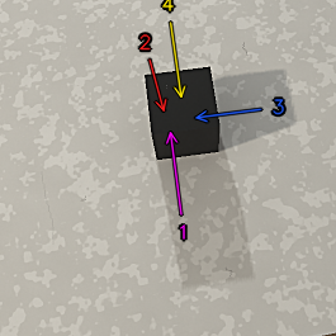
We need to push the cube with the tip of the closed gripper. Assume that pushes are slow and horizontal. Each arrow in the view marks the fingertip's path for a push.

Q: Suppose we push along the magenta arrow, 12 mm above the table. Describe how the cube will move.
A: It slides, and turns clockwise by about 30° (seen from above).
